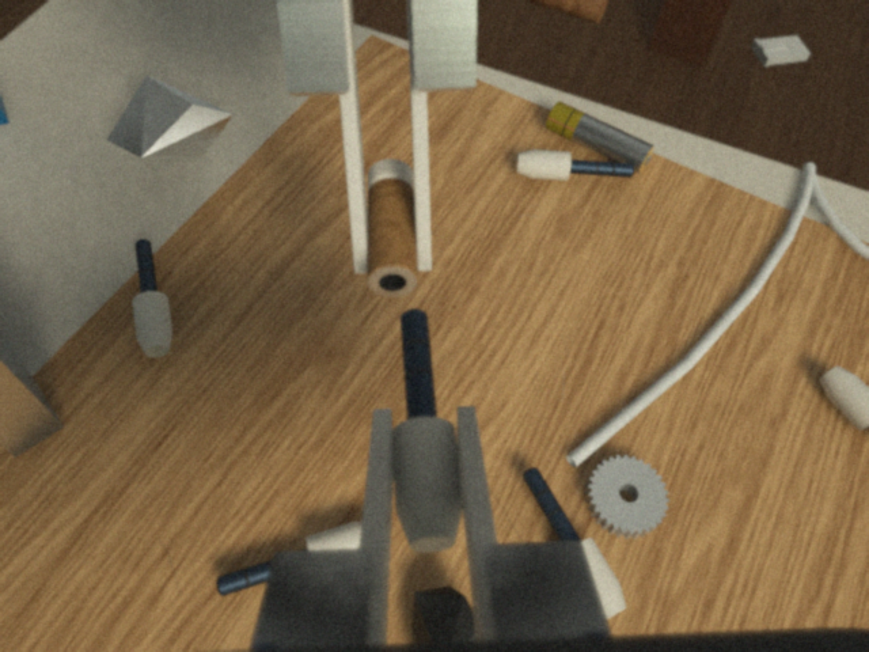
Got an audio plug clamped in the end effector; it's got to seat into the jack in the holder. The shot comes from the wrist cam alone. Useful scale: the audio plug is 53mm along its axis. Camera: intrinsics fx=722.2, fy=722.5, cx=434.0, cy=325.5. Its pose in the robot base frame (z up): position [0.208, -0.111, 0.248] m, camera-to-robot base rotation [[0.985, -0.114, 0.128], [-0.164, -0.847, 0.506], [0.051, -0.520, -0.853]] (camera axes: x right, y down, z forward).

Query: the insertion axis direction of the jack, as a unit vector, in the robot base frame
[0.12, 0.99, -0.07]
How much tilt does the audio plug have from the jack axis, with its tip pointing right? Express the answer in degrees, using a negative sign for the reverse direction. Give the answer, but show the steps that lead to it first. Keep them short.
Tip at [413, 314]
50 mm back along its center line: [431, 527]
If it were straight, that would be at [421, 527]
The difference has a component of 9.2 px right
At about 5.3 px/mm, that's 9.2 / 5.3 = 1.7 mm
Its tail end leans asin(1.7 / 50) = 2° that way, so its tip points left
=> -2
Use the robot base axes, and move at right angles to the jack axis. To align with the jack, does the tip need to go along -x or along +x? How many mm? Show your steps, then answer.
Move right ≈ -4.8 mm, along [0.99, -0.12, 0.03]
Move farther from the camera ≈ 9.1 mm, along [0.02, -0.07, -1.00]
x: -4.8 × 0.99 + 9.1 × 0.02 = -4.6 mm
=> -x, 4.6 mm
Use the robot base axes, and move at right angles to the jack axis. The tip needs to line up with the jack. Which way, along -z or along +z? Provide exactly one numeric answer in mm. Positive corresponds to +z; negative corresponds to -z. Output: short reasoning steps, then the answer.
Move right ≈ -4.8 mm, along [0.99, -0.12, 0.03]
Move farther from the camera ≈ 9.1 mm, along [0.02, -0.07, -1.00]
z: -4.8 × 0.03 + 9.1 × -1.0 = -9.2 mm
=> -9.2
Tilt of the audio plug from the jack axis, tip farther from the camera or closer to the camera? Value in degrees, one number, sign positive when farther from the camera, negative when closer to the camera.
0
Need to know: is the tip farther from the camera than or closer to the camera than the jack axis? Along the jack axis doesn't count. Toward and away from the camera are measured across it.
Closer
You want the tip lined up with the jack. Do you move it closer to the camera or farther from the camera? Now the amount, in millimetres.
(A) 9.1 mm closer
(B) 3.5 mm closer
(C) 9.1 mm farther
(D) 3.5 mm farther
C
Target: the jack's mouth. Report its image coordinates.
[392, 282]
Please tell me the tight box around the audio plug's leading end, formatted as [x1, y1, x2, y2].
[404, 308, 423, 319]
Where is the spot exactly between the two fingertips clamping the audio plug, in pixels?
[425, 433]
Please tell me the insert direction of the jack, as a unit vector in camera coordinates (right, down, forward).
[-0.05, -0.82, 0.58]
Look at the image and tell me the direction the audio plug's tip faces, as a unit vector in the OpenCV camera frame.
[-0.08, -0.81, 0.58]
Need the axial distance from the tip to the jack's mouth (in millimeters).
16.8 mm
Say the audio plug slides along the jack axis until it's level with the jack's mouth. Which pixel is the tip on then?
[411, 258]
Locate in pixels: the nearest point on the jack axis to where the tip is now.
[393, 337]
